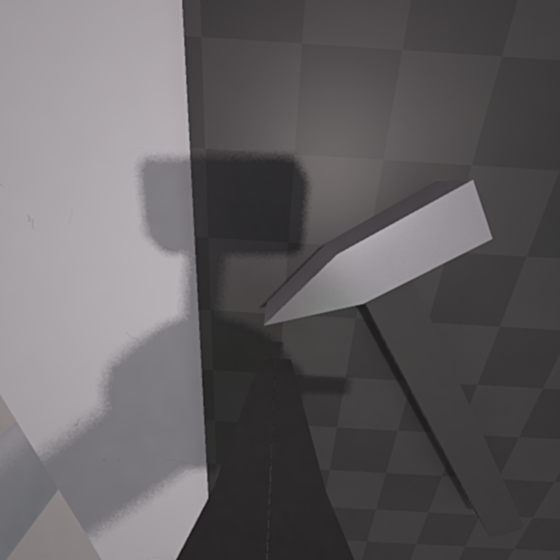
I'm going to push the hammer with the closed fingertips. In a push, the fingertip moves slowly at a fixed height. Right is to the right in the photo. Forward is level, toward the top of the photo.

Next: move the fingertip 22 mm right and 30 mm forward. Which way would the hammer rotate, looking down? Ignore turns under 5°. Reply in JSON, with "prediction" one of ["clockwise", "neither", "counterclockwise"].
{"prediction": "clockwise"}

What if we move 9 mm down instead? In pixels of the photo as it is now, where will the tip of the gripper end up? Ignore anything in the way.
(276, 352)

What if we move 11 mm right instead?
(301, 366)
